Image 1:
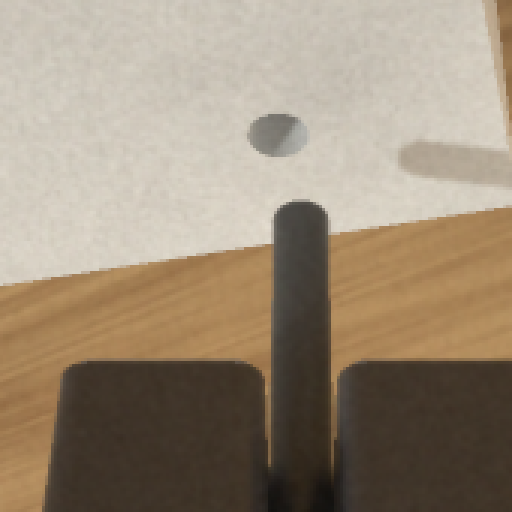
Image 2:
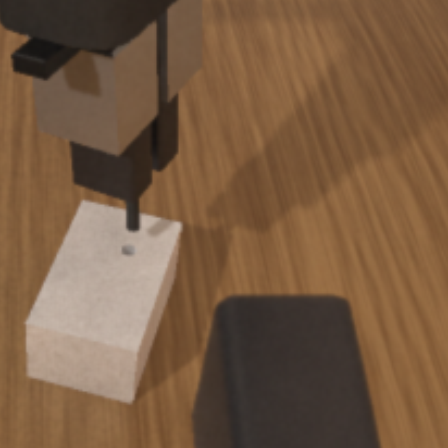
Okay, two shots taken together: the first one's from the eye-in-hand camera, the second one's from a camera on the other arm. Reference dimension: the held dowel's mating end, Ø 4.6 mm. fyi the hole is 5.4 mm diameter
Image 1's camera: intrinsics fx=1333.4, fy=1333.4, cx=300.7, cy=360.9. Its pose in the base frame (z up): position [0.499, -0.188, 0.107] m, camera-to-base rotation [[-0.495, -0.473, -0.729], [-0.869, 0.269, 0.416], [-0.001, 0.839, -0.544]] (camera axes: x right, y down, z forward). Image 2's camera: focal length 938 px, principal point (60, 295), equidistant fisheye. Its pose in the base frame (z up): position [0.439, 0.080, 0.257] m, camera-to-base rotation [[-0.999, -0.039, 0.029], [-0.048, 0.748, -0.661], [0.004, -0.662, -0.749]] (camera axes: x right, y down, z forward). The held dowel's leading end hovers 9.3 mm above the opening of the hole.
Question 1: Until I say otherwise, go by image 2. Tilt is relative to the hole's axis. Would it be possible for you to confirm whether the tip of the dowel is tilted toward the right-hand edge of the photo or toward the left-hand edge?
It is tilted toward the right-hand edge.

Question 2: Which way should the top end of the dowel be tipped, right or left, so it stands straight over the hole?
It should be tipped right.

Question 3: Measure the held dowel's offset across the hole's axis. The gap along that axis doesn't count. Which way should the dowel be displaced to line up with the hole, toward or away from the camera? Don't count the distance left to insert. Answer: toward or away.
toward

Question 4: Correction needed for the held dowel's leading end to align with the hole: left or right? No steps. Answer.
Left
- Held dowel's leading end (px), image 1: (301, 219)
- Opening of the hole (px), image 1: (278, 135)
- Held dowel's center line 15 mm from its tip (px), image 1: (301, 362)
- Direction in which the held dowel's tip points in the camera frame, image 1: [0.00, -0.78, 0.62]
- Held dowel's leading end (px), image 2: (133, 227)
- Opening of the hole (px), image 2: (128, 250)
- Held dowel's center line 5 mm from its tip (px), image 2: (132, 216)
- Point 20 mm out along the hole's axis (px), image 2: (132, 207)
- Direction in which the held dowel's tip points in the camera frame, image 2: [0.08, 0.70, 0.71]
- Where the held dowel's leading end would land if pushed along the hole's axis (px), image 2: (131, 246)
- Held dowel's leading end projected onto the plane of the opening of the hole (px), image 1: (301, 135)
